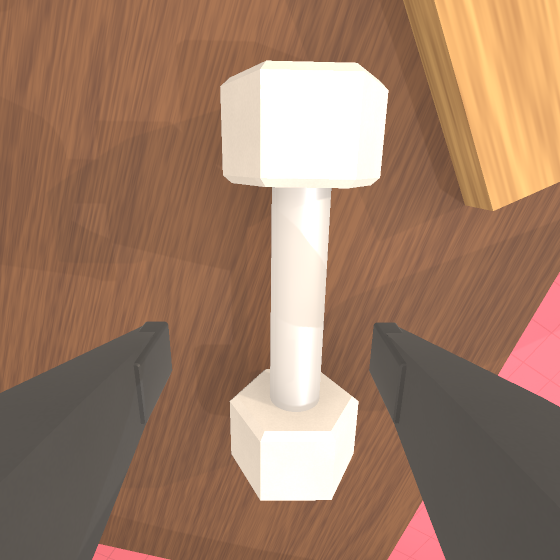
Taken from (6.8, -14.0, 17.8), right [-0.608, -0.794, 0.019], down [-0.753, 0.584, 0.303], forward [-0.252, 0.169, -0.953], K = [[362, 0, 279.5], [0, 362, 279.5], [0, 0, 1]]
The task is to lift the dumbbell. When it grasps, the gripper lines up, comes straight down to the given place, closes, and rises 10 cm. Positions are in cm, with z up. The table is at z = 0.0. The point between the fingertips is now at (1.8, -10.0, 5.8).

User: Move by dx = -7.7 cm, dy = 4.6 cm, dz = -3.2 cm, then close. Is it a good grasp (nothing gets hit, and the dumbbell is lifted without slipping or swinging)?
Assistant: No
